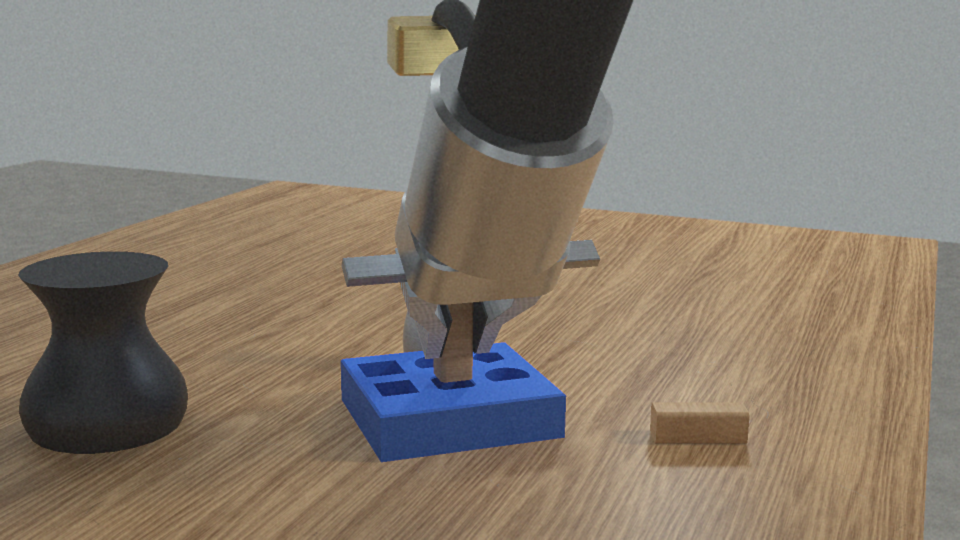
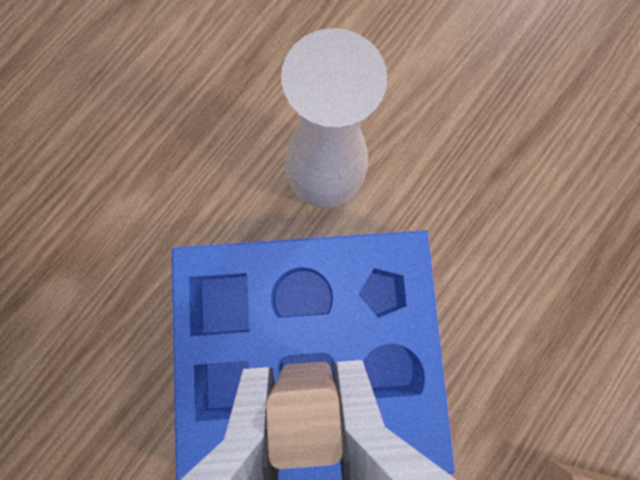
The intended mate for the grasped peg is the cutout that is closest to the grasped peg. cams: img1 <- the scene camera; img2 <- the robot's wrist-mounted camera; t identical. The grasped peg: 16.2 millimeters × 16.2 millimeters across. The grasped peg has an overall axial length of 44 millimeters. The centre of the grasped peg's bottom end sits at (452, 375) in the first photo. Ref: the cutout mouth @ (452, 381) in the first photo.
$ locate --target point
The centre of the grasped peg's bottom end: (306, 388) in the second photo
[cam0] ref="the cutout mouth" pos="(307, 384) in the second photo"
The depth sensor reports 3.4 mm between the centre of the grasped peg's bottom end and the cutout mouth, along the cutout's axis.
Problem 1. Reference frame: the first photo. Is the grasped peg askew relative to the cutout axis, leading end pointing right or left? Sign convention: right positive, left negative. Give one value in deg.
0
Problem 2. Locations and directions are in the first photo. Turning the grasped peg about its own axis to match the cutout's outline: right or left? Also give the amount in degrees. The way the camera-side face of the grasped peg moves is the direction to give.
0°
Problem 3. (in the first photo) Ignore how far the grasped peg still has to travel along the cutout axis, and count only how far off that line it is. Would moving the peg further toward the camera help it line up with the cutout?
No
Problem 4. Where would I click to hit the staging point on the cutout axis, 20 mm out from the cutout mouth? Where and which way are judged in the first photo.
(452, 342)
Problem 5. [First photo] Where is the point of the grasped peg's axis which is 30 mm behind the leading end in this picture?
(453, 316)
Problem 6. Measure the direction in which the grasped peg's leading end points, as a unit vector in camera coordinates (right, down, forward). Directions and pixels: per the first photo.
[-0.01, 0.97, 0.26]
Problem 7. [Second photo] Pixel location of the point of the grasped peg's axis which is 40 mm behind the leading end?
(304, 423)
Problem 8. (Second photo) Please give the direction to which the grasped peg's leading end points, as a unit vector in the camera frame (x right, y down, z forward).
[-0.02, 0.15, 0.99]
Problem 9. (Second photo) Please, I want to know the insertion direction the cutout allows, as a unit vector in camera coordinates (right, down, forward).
[-0.02, 0.15, 0.99]
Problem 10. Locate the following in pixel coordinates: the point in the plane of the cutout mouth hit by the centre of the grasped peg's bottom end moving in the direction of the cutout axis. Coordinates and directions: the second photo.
(307, 386)
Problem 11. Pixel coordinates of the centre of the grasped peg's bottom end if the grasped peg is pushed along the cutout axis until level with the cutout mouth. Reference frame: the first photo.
(452, 382)
